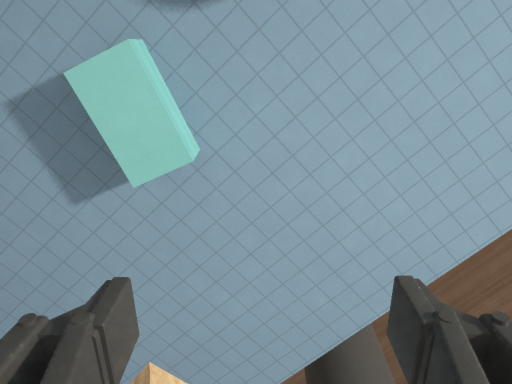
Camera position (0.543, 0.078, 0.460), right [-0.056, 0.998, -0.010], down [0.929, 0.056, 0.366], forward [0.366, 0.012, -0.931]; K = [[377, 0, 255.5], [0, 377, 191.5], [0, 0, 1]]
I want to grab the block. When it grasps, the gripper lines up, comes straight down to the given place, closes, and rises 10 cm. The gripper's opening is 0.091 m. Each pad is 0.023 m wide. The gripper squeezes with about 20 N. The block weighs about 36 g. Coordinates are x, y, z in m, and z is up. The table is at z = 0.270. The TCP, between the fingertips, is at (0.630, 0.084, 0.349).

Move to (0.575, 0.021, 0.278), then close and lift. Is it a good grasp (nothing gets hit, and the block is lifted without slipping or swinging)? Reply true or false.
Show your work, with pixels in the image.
Open fingertips: (42, 108) and (232, 106)
Their height above the table: 0.008 m
Way in: clear.
The fingers overlap it by 0.013 m from their tips.
Width at the pads: 0.041 m
Once gripped, the pads press on it head-on.
Weight: about 36 g
Center of mass: (137, 114), 0.003 m horizontally from the middle of where it's gripped
The pads can hold that.
Answer: true

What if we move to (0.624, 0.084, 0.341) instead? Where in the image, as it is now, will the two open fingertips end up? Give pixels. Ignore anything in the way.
(141, 279) and (385, 278)
